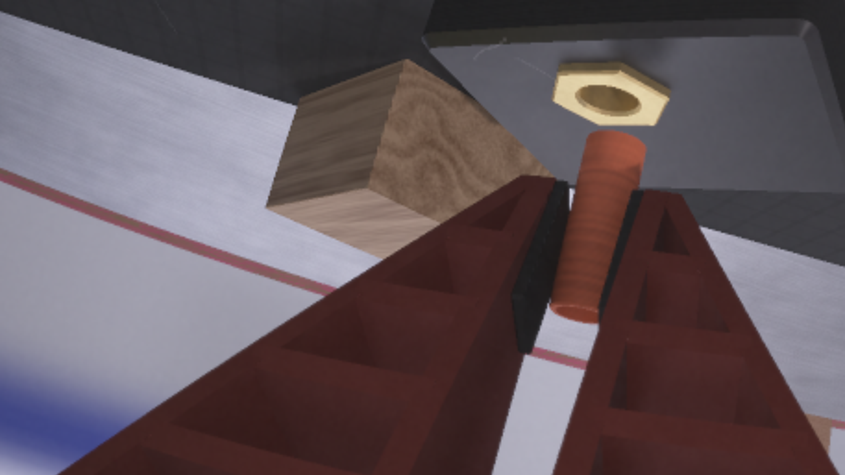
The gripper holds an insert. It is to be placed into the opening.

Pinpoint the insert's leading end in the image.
(616,145)
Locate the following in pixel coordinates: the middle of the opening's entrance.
(608,101)
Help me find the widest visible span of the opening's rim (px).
60
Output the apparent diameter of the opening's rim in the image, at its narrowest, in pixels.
26
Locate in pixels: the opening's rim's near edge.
(610,87)
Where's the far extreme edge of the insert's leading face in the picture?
(613,157)
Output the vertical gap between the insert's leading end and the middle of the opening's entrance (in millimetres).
8
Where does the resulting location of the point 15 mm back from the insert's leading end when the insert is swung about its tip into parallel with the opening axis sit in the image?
(596,246)
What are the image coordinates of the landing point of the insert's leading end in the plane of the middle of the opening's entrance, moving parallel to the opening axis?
(626,94)
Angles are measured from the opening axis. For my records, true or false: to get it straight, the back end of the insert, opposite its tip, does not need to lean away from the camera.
False
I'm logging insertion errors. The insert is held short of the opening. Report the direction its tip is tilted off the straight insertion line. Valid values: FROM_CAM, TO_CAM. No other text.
FROM_CAM
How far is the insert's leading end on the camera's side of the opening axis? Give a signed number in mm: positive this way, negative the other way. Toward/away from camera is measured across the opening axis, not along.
3
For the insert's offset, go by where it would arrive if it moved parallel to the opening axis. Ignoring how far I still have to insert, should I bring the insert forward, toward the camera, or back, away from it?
I should bring it back.
